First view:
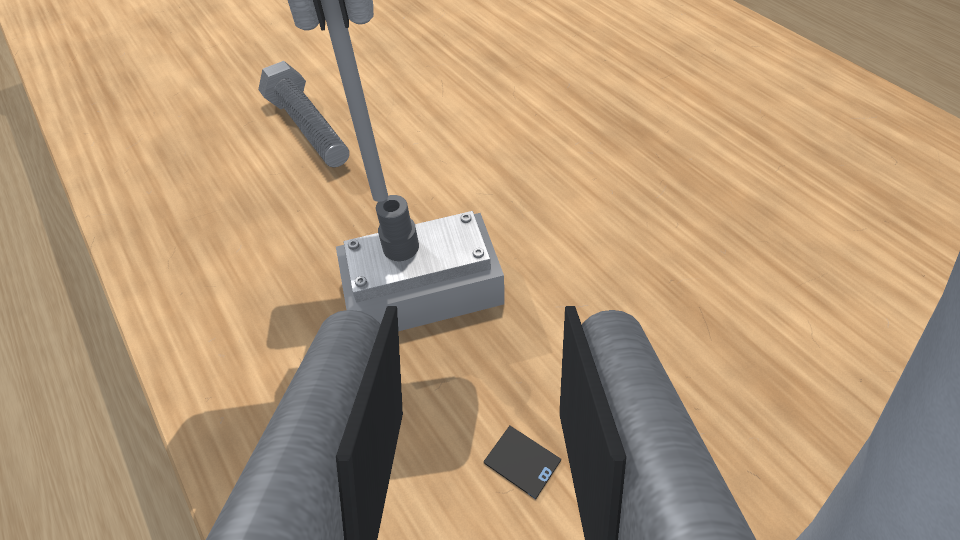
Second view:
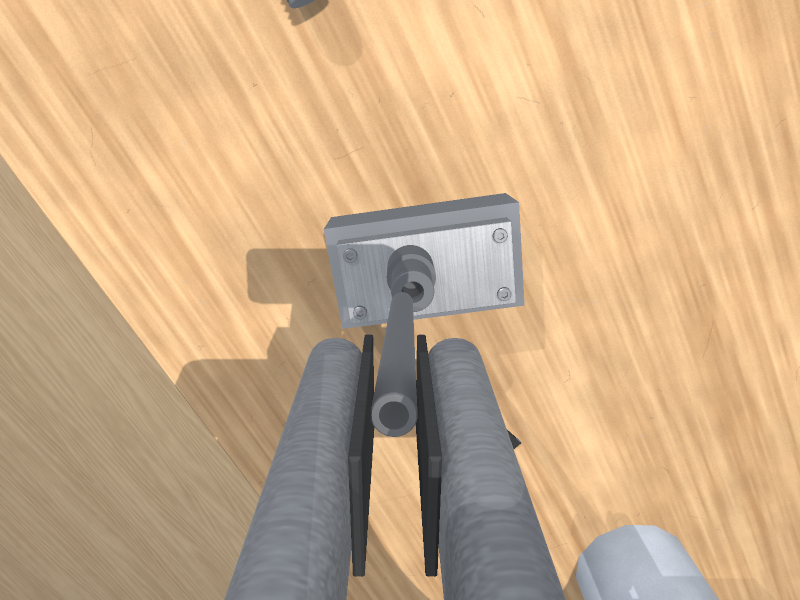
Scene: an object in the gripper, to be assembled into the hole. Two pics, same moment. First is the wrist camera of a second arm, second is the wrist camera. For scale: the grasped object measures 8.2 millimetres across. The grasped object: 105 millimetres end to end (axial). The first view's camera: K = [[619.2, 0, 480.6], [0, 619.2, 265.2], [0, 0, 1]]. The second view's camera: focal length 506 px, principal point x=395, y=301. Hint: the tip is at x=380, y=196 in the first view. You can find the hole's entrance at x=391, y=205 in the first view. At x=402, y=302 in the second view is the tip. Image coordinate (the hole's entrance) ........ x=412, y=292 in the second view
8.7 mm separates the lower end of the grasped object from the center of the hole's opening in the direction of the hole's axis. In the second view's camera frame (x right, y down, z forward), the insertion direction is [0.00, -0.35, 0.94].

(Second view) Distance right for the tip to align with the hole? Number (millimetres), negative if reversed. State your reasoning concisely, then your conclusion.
Tip at x=402, y=302, hole at x=412, y=292
Gap along the axis ≈ 8.7 mm
Pushed straight in, it lands at x=401, y=295
Its miss has a component of 11.3 px left
Scale that way ≈ 2.56 px/mm
Offset = 11.3 / 2.56 = 4.4 mm
So: 4.4

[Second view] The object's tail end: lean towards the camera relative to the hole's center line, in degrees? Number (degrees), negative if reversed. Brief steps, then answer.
If it were straight, the object would be seen about 20° from end-on
It's seen about 11° from end-on
Its tail end leans 20 - 11 = 9° closer to the camera, so its tip points farther from the camera
So: 9

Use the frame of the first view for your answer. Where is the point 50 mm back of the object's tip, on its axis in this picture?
x=358, y=110

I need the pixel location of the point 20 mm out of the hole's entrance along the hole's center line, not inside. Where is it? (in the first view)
x=385, y=178

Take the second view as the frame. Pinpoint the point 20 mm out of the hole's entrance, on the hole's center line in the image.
x=414, y=310

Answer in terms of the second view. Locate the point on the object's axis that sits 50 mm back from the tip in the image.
x=399, y=336

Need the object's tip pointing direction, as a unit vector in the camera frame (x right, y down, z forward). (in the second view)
[0.03, -0.18, 0.98]

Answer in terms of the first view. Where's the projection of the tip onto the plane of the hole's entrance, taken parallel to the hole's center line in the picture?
x=383, y=208
